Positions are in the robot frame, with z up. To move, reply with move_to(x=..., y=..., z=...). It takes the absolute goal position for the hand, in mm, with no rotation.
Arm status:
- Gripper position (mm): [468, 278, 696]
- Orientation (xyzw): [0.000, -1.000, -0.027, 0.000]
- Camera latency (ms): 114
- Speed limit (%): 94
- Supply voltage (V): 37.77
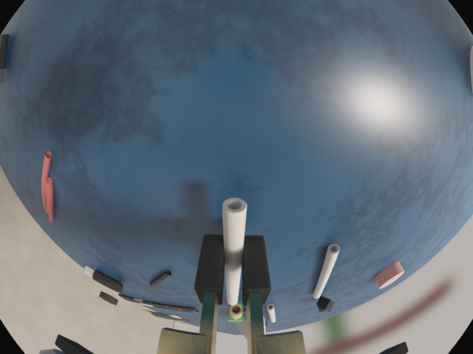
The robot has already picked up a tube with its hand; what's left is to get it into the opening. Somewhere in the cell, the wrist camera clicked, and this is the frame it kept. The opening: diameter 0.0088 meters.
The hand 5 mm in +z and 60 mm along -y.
move_to(x=468, y=218, z=701)
